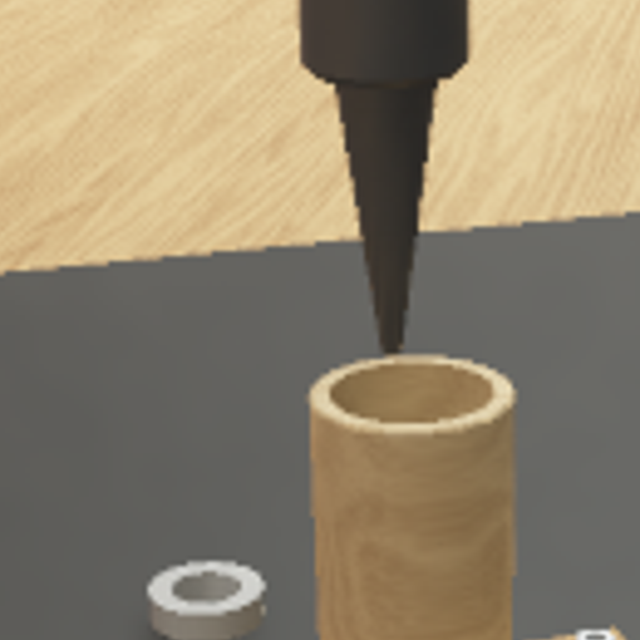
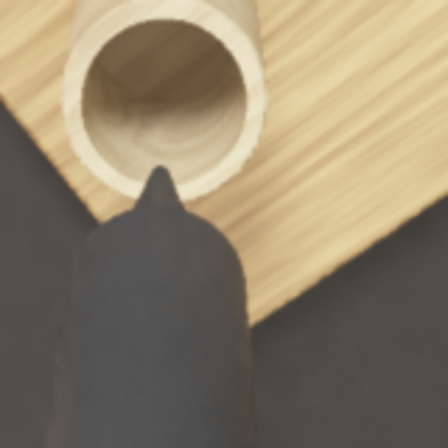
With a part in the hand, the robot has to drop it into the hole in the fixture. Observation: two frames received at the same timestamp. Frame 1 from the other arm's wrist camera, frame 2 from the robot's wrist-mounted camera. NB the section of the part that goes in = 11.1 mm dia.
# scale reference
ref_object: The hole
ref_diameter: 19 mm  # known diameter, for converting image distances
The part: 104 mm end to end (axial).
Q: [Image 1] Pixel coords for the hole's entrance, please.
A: (411, 392)
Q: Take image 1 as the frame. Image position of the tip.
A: (391, 352)
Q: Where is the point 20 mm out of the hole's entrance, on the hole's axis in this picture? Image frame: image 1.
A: (408, 218)
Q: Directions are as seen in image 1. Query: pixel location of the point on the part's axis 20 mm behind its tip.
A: (387, 171)
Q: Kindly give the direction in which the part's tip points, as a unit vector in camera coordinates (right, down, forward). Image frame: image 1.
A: [0.01, 0.85, 0.53]
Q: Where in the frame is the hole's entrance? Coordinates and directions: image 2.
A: (163, 104)
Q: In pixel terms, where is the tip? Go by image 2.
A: (160, 174)
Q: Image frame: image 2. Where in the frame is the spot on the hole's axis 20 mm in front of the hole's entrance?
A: (162, 168)
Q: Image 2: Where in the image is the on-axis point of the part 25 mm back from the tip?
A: (157, 265)
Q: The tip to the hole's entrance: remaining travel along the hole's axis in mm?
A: 6.7 mm
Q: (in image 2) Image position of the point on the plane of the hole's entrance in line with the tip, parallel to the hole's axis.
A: (160, 153)
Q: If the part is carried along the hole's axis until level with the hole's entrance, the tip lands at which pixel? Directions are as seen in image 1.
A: (392, 409)
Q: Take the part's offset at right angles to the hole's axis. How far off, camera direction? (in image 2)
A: 5.6 mm too far from the camera.
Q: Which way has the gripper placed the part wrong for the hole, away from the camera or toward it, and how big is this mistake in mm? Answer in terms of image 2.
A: Away from the camera, 5.6 mm.
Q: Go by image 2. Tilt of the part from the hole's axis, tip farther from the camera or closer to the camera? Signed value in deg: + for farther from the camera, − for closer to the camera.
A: 0
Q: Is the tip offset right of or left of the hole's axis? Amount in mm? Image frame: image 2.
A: 0.2 mm left
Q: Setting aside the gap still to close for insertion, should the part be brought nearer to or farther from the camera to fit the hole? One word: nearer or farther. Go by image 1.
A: farther
